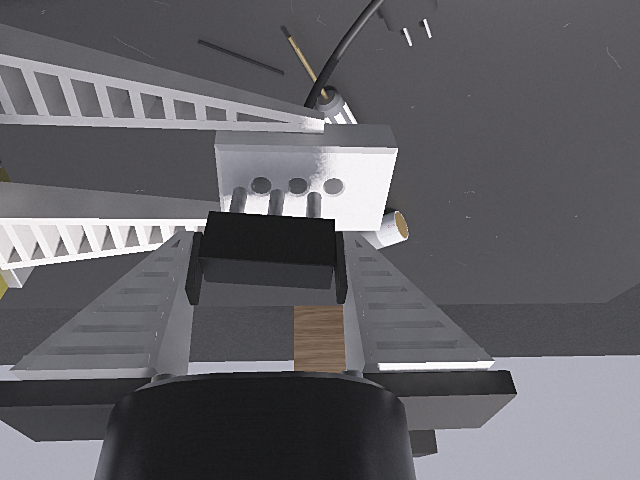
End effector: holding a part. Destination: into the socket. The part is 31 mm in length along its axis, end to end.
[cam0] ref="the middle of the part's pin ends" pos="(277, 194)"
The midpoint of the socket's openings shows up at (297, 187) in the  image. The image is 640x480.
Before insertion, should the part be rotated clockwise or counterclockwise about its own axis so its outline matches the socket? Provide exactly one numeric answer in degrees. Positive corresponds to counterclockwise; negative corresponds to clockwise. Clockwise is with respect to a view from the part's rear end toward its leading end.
-1.5

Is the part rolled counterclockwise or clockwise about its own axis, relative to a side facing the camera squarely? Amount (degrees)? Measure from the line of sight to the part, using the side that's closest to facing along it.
Counterclockwise, 6.4°

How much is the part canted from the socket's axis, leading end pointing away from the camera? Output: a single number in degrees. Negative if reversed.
-9.5

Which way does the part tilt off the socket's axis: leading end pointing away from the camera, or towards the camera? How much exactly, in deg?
Towards, 9.5°

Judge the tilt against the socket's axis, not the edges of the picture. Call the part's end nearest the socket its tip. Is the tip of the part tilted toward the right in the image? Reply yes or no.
yes

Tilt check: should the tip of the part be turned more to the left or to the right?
left

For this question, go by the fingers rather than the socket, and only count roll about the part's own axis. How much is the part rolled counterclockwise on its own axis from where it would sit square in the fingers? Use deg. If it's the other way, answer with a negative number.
0.4

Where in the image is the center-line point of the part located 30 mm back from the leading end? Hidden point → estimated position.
(267, 272)

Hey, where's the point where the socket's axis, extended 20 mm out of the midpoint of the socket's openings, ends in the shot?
(300, 227)

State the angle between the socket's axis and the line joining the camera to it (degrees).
37.3°

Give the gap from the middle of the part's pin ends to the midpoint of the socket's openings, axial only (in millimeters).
4.0 mm

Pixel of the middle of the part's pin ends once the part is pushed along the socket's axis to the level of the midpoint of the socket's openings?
(277, 186)
